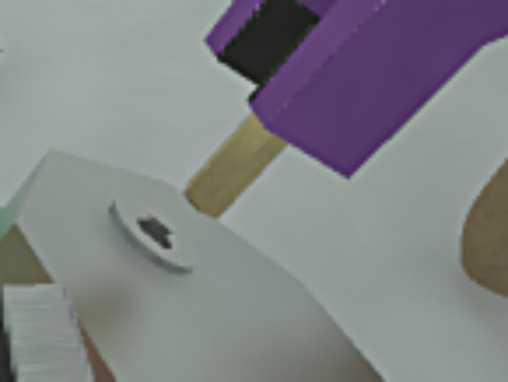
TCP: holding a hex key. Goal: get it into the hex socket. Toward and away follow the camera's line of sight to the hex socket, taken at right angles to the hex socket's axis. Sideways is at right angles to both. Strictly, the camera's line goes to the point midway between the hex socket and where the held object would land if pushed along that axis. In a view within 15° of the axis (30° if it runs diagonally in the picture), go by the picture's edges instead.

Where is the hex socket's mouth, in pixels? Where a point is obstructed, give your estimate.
(156, 230)
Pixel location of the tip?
(199, 203)
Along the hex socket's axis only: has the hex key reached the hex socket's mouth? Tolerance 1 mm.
no
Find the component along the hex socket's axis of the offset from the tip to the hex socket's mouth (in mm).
10.1 mm
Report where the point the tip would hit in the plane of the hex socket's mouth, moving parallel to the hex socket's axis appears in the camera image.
(166, 241)
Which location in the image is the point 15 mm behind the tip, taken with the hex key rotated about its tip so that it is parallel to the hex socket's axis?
(251, 145)
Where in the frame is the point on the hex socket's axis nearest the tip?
(189, 193)
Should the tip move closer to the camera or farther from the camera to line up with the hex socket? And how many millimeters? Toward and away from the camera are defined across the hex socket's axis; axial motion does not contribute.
farther, 0.9 mm
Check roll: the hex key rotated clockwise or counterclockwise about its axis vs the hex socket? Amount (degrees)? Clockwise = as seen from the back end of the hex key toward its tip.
Can't tell exactly from this view: somewhere between 38.0° clockwise and 5.0° clockwise. I'd look again from closer, or from another side.
